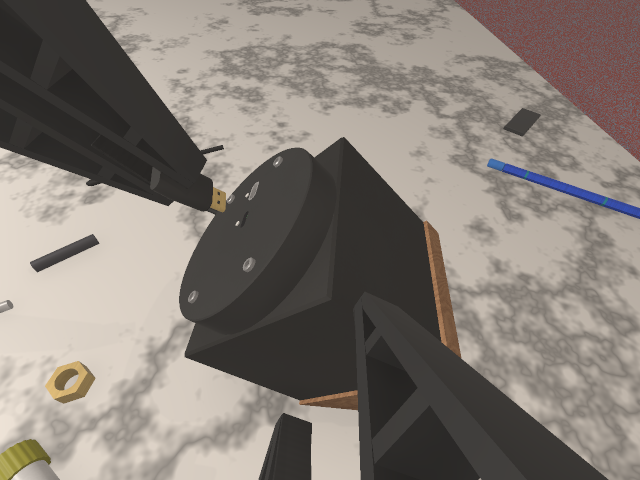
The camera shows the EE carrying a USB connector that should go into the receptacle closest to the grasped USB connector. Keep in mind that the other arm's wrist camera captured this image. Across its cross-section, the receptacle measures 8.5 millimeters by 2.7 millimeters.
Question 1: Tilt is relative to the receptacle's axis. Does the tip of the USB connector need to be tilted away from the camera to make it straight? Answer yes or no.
no
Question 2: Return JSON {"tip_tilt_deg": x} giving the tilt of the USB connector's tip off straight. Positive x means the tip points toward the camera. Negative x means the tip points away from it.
{"tip_tilt_deg": -17}
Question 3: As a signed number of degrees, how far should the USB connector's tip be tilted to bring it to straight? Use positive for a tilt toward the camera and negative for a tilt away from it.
+17°
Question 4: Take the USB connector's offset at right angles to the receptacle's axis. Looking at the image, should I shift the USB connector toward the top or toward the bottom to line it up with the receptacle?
Shift it toward the bottom of the image.
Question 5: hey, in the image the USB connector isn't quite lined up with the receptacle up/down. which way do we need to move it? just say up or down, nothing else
down
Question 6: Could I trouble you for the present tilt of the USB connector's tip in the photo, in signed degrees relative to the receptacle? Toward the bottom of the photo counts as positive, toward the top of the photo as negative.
-11°
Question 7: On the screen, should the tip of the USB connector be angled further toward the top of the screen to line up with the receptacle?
No
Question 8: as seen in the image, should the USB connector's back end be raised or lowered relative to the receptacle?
it should be raised.
